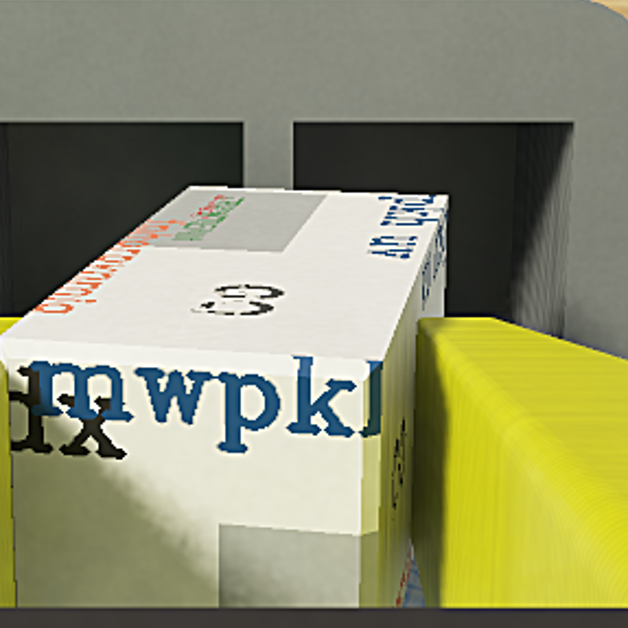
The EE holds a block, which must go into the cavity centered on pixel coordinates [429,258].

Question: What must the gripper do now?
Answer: Tilt the block's tail end 12° to the right, pivoting on its leading end. Move the block 11 mm to the right and 3 mm toward the top of the picture. Then push it straight in.

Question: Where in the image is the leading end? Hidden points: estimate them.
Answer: x=317, y=313

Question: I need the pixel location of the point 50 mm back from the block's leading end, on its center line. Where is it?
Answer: x=189, y=528

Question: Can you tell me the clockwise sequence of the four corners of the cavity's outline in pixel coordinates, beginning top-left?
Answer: x=293, y=121, x=574, y=121, x=560, y=389, x=291, y=389

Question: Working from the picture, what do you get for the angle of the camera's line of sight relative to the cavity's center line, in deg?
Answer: 15°

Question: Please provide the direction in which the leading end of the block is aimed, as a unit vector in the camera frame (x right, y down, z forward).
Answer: [0.21, -0.23, 0.95]

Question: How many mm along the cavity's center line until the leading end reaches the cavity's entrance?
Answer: 9 mm

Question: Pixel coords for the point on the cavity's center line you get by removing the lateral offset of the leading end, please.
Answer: x=442, y=280

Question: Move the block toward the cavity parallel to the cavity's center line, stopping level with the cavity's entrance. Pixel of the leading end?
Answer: x=312, y=289
